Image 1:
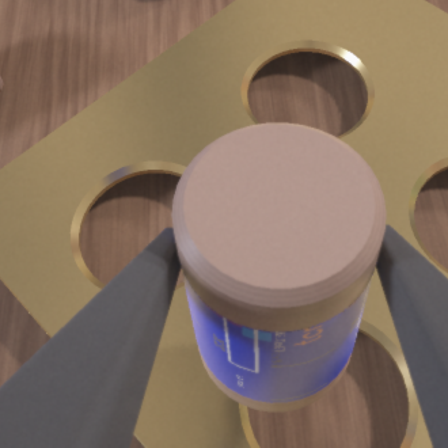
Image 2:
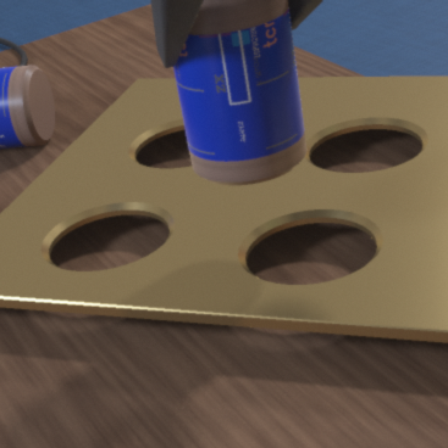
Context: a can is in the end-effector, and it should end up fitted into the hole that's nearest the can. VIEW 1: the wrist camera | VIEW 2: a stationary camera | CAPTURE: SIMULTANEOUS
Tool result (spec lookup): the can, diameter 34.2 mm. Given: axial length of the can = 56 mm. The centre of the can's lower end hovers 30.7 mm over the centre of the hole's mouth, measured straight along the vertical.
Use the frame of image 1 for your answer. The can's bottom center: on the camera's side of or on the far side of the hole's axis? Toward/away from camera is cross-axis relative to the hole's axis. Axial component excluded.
Far side
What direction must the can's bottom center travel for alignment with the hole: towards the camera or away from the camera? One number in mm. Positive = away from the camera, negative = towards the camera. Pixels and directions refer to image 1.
-4.2
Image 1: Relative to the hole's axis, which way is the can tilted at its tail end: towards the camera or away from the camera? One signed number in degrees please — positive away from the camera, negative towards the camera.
2
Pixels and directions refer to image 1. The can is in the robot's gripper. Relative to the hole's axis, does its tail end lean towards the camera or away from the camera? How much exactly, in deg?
Away, 2°
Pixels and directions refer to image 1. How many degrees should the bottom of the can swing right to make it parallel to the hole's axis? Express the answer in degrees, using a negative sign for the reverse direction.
1
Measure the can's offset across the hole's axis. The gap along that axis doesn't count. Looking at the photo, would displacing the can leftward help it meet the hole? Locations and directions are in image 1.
No
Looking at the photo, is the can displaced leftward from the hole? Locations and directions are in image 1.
Yes
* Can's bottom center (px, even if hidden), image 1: x=275, y=334
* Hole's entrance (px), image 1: x=328, y=397
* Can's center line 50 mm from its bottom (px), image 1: x=278, y=219
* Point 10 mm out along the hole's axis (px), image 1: x=330, y=386
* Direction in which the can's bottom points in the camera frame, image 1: [-0.01, 0.62, 0.78]
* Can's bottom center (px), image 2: x=250, y=163
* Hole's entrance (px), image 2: x=310, y=245
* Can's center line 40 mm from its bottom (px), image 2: x=229, y=32
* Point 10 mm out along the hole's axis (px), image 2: x=306, y=217
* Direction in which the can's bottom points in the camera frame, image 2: [0.15, 0.86, 0.50]
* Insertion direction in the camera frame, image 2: [0.15, 0.83, 0.53]
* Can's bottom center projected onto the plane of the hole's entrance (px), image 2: x=264, y=251
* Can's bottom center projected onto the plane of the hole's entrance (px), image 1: x=276, y=374
